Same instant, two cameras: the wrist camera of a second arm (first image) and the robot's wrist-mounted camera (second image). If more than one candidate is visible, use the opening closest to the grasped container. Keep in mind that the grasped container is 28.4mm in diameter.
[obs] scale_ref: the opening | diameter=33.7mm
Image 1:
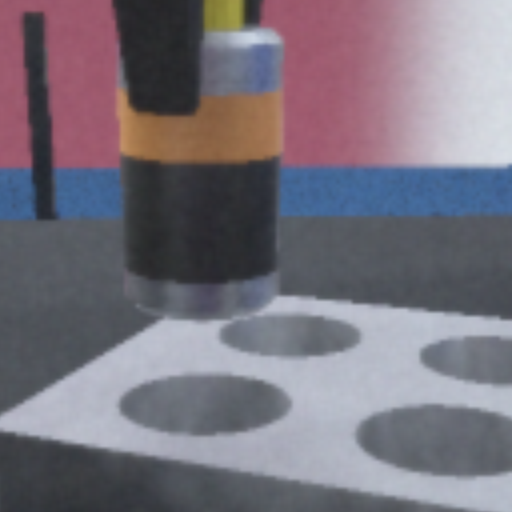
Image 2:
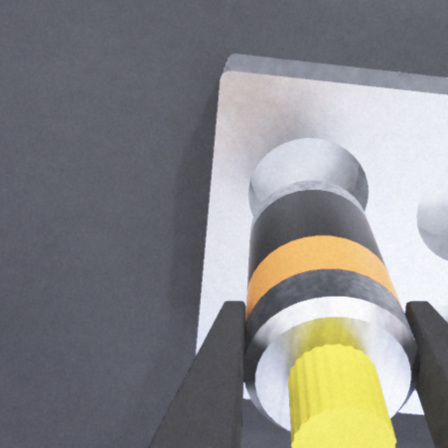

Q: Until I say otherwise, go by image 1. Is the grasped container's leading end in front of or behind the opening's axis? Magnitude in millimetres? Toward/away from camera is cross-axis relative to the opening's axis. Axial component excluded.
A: 2 mm in front

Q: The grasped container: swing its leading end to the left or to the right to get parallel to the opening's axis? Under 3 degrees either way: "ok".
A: ok

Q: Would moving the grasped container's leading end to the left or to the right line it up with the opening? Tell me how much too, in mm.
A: 0 mm
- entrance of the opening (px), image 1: [205, 402]
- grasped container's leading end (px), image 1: [201, 302]
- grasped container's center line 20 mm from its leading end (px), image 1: [201, 194]
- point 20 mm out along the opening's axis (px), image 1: [204, 302]
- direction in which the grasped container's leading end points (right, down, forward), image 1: [-0.01, 0.93, 0.37]
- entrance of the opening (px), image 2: [308, 195]
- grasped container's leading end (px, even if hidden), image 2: [308, 230]
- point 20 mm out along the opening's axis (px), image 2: [315, 229]
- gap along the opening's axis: 21 mm
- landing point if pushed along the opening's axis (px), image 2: [302, 195]
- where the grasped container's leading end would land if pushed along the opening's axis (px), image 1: [202, 405]
